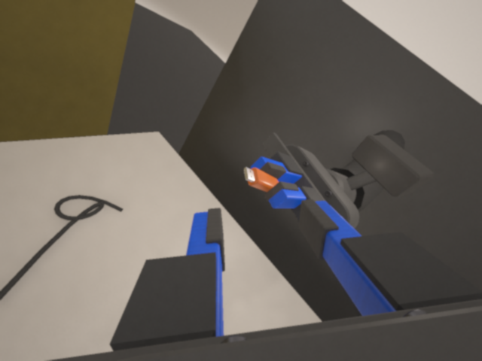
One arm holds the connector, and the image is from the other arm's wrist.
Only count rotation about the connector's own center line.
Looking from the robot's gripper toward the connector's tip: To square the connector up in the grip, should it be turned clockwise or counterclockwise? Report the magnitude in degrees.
clockwise, 18.5 degrees
